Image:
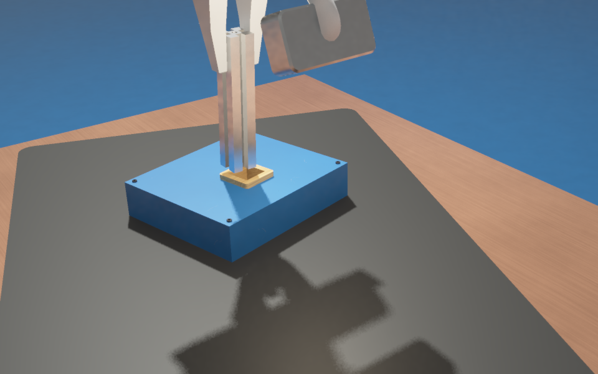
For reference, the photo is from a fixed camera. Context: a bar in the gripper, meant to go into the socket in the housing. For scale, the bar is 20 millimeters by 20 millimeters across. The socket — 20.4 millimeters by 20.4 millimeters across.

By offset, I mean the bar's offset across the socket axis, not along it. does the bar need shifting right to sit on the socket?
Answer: yes
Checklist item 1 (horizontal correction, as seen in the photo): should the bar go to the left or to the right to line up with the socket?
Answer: Right
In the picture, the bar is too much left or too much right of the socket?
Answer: Too much left
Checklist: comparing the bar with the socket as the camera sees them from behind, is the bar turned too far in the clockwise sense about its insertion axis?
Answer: Yes
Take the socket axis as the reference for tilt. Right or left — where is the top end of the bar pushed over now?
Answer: It is pushed over to the right.
